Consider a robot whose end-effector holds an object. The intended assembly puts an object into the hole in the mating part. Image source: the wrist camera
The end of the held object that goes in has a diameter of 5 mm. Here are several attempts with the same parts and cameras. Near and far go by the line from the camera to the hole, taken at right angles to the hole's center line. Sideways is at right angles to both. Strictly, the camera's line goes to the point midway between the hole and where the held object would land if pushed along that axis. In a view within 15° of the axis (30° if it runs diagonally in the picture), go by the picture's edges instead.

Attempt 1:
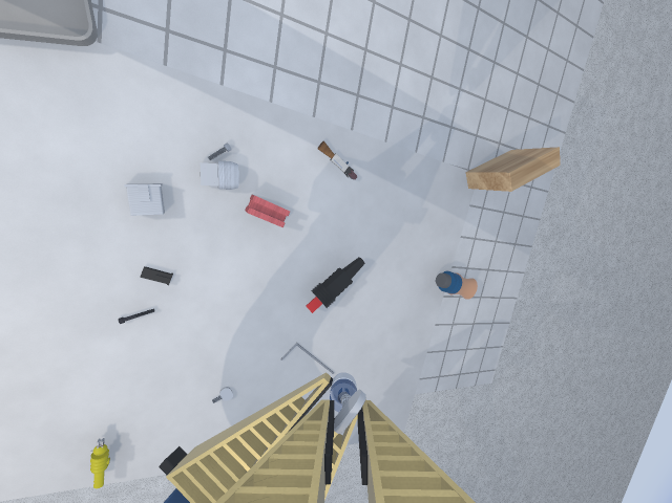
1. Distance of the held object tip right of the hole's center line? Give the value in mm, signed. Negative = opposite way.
+1.1
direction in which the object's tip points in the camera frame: [-0.04, 0.18, 0.98]

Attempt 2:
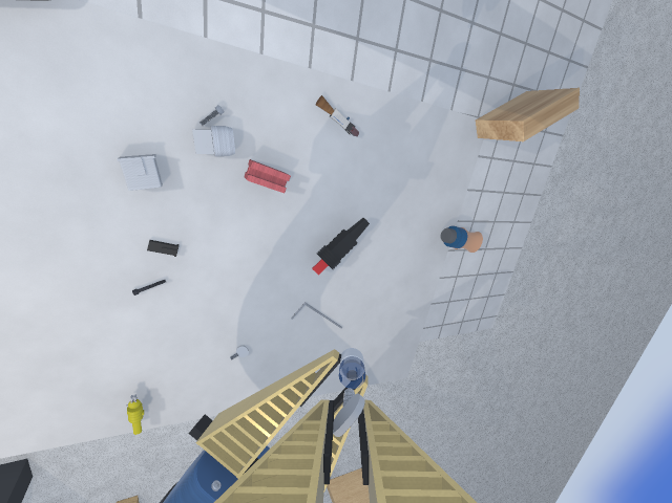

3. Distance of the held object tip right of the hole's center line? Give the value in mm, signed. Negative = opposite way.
-1.5
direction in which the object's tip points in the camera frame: [0.08, -0.07, 0.99]

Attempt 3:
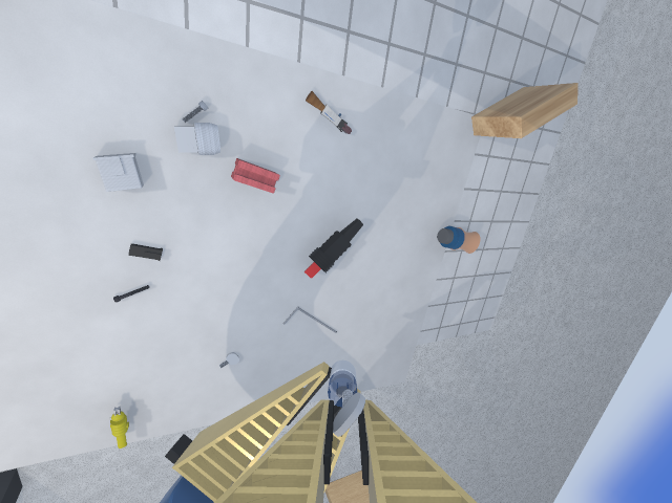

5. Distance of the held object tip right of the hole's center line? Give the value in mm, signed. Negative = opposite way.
+2.5
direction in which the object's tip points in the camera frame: [0.02, -0.01, 1.00]

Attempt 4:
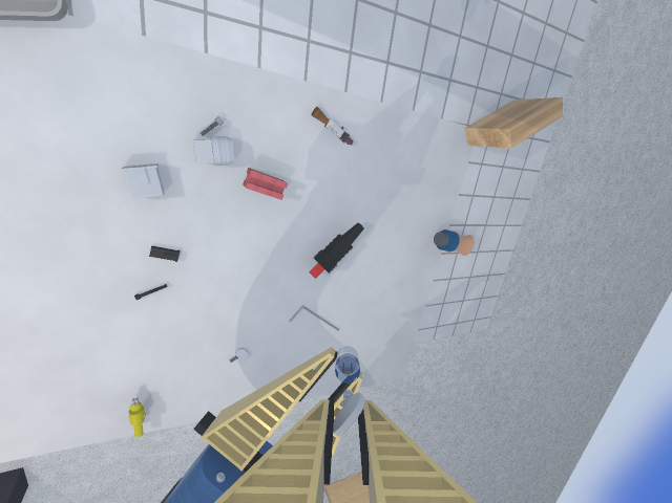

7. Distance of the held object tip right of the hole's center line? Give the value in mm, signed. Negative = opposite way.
0.0
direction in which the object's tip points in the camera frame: [0.03, -0.01, 1.00]

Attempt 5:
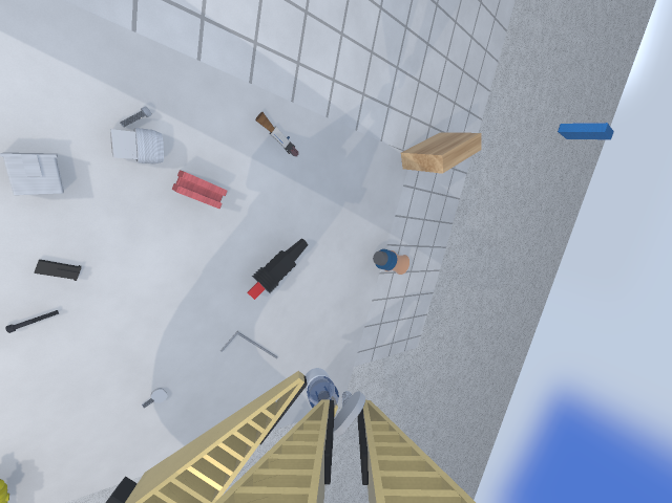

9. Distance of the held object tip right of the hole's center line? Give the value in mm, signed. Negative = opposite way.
+9.1
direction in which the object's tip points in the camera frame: [-0.01, 0.06, 1.00]

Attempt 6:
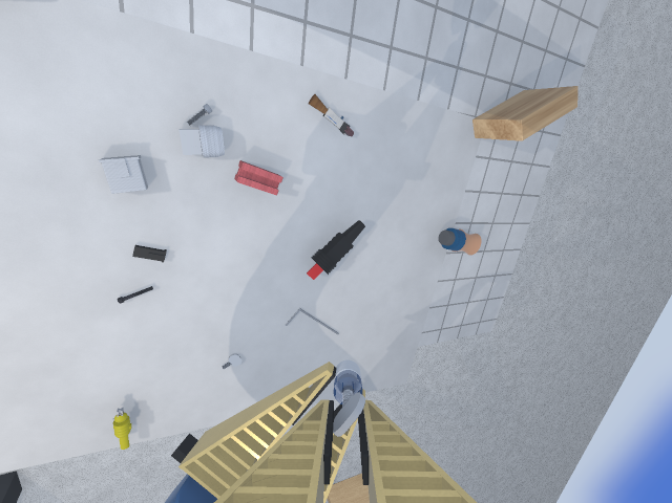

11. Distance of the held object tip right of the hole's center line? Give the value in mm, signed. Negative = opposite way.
-0.1
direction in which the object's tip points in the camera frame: [0.03, -0.02, 1.00]

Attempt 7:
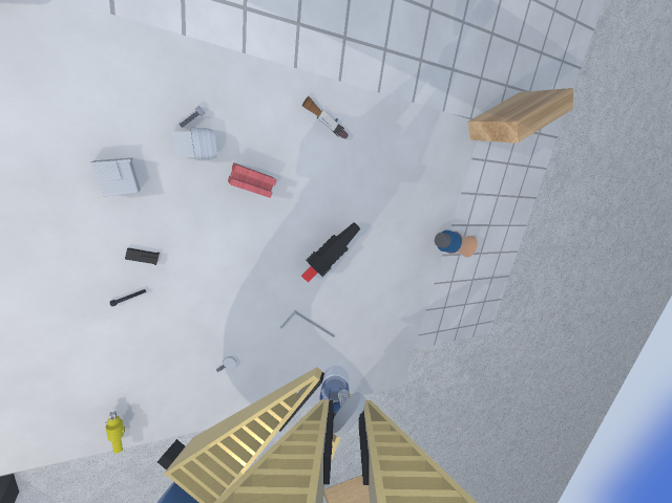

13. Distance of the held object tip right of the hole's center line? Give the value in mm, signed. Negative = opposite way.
+4.0
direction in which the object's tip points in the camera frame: [-0.09, -0.01, 1.00]

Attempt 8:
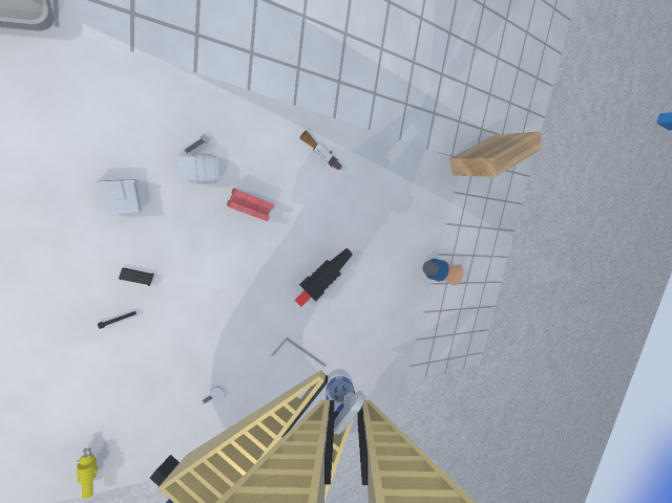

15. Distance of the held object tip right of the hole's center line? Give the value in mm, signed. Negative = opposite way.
+4.1
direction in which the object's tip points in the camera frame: [0.07, 0.12, 0.99]
